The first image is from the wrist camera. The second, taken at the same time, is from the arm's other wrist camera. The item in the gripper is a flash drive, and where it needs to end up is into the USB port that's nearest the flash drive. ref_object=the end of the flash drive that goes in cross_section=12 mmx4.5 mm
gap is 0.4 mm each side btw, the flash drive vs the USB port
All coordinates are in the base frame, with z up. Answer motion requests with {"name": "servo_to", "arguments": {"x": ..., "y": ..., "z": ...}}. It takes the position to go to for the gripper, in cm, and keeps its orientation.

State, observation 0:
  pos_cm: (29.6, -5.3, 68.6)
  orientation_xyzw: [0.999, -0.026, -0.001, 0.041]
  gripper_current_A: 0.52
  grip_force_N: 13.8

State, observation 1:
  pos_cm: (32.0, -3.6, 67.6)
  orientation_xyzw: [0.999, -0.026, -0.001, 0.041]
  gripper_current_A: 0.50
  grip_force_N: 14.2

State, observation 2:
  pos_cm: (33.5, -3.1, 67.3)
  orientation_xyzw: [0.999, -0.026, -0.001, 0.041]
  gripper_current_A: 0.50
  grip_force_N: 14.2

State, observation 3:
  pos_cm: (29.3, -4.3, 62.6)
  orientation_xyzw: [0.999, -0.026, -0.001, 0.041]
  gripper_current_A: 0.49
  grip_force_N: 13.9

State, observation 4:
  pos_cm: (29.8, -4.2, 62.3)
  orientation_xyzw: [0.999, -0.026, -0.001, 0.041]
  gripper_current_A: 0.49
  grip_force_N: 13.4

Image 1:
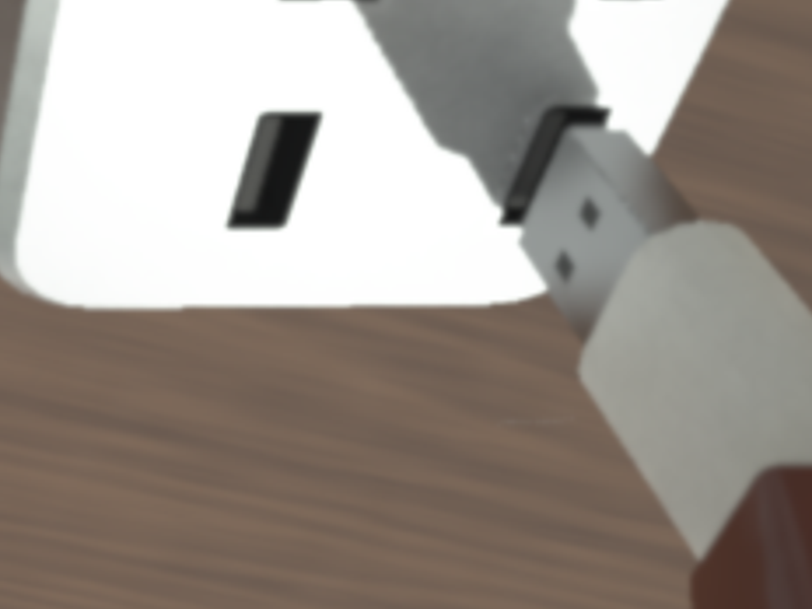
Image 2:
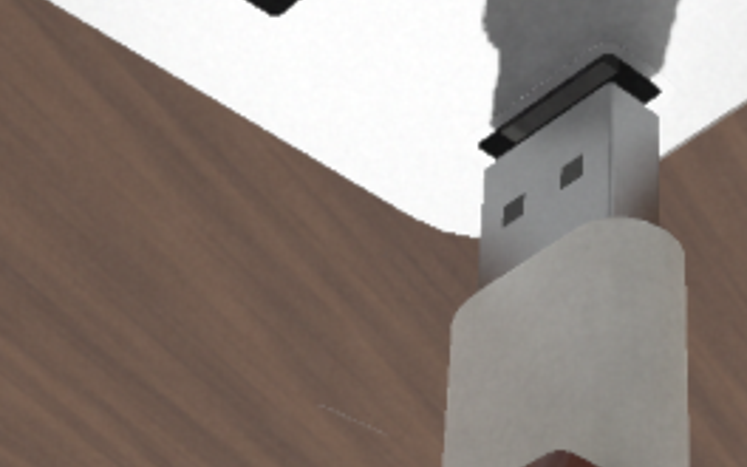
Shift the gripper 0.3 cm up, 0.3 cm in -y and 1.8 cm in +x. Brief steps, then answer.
Now at (29.8, -4.2, 62.3)
Move by (1.8, -0.3, 0.3)
x: 29.8 + 1.8 = 31.6
y: -4.2 - 0.3 = -4.5
z: 62.3 + 0.3 = 62.6
Final answer: {"name": "servo_to", "arguments": {"x": 31.6, "y": -4.5, "z": 62.6}}

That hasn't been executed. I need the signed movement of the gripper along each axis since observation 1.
(-2.2, -0.6, -5.3)

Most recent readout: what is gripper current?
0.49 A

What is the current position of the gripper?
(29.8, -4.2, 62.3)
